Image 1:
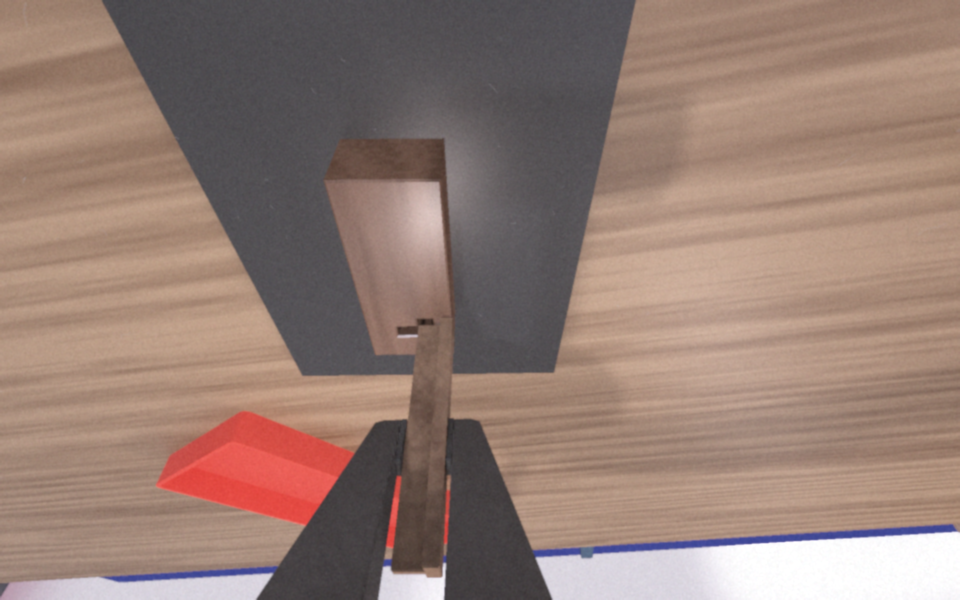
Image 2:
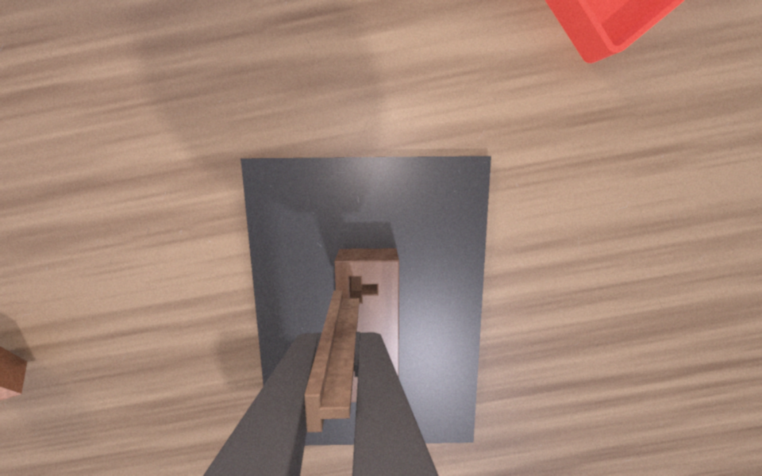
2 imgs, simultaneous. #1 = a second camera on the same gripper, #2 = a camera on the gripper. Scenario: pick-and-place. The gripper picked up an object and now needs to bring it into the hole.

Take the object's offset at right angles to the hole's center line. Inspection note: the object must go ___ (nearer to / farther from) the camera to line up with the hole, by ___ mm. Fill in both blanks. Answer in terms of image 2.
Nearer to, 6.2 mm
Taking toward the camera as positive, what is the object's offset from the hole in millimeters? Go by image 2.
-6.2 mm
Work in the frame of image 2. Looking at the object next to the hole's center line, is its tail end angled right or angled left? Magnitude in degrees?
0.7 degrees right
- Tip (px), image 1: (436, 327)
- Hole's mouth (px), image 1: (415, 331)
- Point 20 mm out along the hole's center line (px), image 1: (410, 379)
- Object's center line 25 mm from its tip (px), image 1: (431, 391)
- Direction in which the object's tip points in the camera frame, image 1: [0.00, -0.74, 0.68]
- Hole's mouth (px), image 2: (363, 289)
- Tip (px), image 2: (346, 301)
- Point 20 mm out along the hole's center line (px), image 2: (361, 307)
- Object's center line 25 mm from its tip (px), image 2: (342, 327)
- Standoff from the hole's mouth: 2.4 mm
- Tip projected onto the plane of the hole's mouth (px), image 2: (347, 299)
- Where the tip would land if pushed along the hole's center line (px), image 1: (436, 322)
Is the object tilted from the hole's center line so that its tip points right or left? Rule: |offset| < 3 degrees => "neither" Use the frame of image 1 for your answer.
neither
